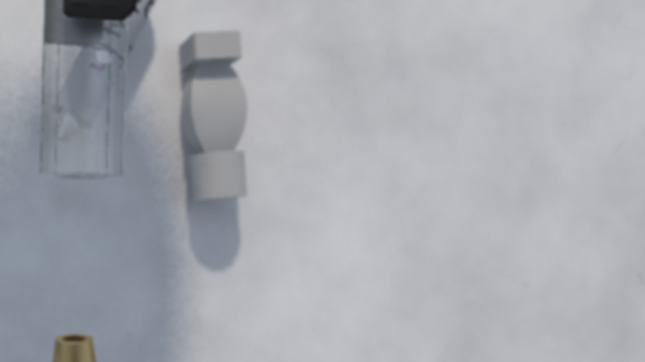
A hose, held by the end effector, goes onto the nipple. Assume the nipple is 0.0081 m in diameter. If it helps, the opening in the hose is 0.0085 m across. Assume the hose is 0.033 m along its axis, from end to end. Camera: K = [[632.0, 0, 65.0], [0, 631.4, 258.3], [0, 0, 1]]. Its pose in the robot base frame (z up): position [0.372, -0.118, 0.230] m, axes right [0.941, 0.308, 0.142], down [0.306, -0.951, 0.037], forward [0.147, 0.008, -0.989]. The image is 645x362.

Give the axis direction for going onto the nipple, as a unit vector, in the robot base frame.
[0.34, -0.94, -0.10]
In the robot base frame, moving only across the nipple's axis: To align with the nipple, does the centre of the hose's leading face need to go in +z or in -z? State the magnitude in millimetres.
+z, 2.9 mm
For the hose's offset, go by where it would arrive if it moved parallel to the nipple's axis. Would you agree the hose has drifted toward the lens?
No
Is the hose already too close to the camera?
No
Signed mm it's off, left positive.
-1.4 mm
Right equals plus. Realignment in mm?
-1.4 mm
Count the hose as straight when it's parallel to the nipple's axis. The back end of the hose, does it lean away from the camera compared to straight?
Yes
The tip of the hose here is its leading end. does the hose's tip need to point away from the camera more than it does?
yes
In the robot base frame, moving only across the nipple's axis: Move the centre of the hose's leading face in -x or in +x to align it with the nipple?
-x
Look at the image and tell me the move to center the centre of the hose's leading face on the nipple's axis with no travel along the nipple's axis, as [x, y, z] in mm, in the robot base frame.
[-1.7, -0.9, 2.9]
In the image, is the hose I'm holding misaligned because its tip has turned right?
No
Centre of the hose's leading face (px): (80, 177)
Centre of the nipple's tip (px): (74, 338)
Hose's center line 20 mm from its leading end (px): (84, 52)
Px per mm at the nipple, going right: 6.1
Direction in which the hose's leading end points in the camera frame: [-0.03, 1.00, 0.07]
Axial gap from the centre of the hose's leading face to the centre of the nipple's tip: 26.3 mm
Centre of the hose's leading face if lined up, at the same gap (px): (71, 177)
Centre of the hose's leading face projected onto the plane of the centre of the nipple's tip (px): (82, 333)
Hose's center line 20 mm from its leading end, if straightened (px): (78, 50)
